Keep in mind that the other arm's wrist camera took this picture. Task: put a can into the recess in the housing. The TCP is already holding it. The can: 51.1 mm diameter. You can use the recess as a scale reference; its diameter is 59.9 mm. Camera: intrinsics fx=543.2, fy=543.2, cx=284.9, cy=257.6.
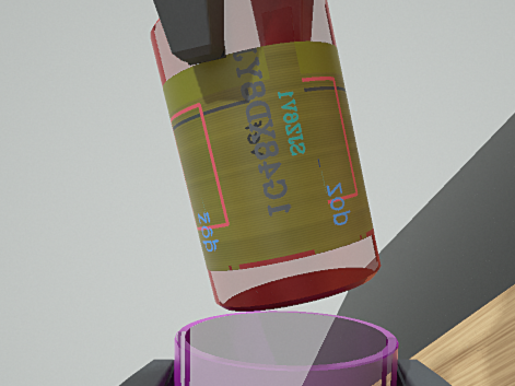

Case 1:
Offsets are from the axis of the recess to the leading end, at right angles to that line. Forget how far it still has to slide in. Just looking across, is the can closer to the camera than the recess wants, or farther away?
farther away
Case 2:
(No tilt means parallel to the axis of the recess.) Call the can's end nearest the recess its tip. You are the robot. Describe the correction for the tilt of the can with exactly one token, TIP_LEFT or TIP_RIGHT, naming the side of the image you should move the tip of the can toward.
TIP_LEFT
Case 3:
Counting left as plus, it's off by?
-3 mm
